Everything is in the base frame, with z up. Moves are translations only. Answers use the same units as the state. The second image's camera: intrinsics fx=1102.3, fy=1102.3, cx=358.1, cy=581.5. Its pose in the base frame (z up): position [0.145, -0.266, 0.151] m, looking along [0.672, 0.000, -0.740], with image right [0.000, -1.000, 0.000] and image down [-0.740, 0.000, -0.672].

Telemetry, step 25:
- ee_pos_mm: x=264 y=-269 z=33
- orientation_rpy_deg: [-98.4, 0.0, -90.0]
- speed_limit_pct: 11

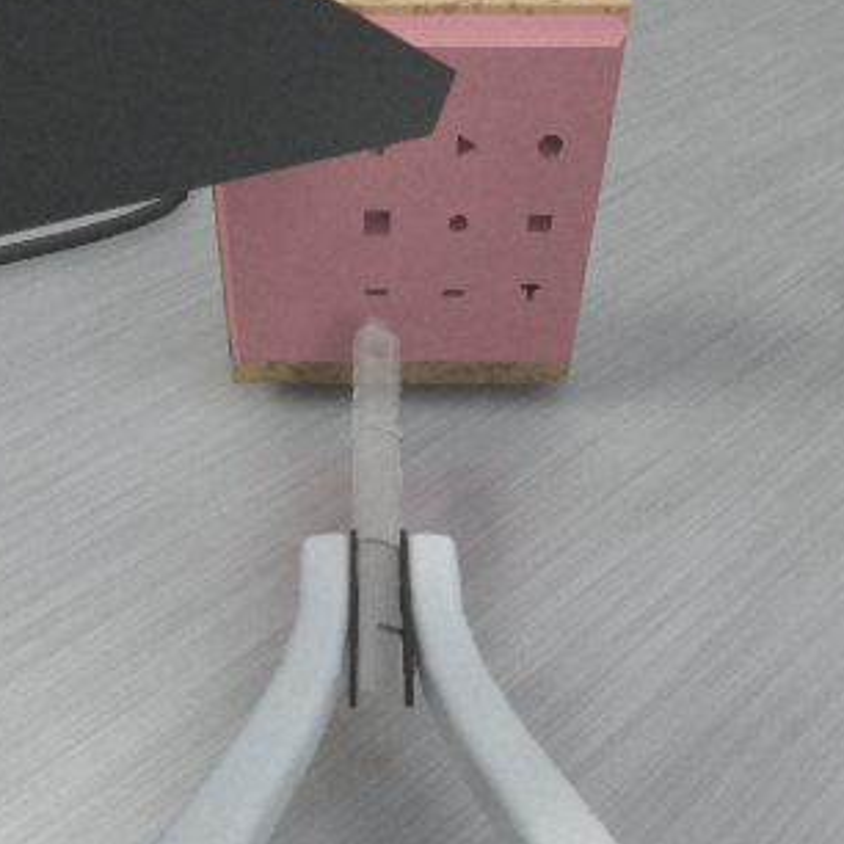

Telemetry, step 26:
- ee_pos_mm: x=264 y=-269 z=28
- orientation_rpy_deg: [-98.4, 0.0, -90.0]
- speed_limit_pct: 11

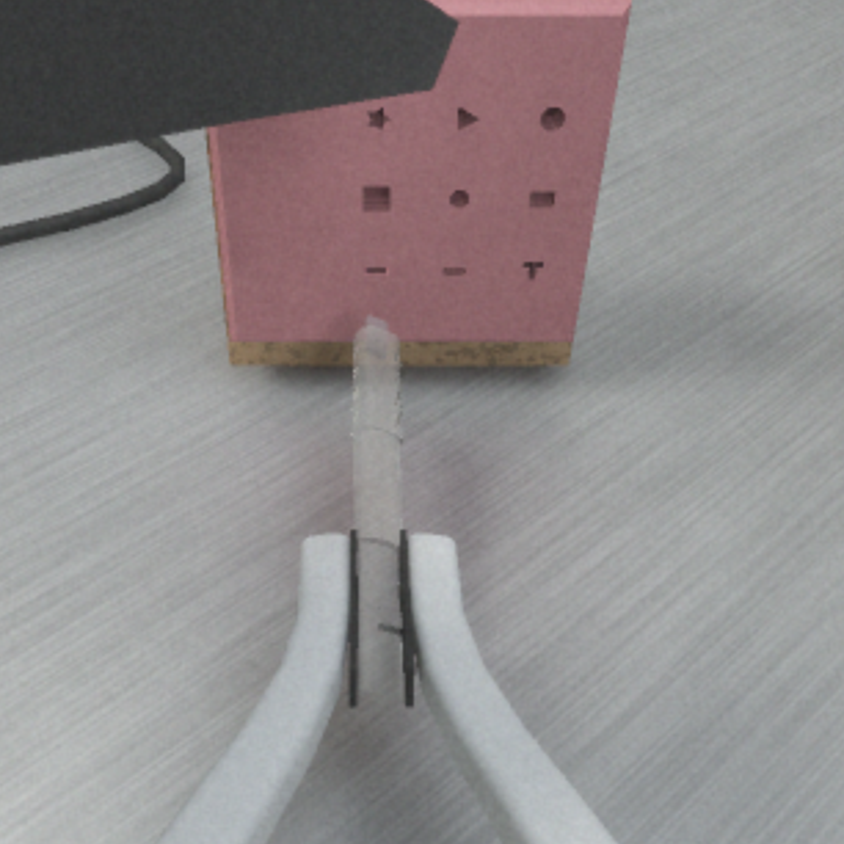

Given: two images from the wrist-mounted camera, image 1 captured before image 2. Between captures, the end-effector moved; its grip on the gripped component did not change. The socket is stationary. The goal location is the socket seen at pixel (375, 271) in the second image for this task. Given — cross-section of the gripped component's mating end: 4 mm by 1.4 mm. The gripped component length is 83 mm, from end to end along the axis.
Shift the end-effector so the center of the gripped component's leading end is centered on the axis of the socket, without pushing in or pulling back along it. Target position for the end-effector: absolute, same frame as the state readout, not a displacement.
x=264 y=-269 z=26
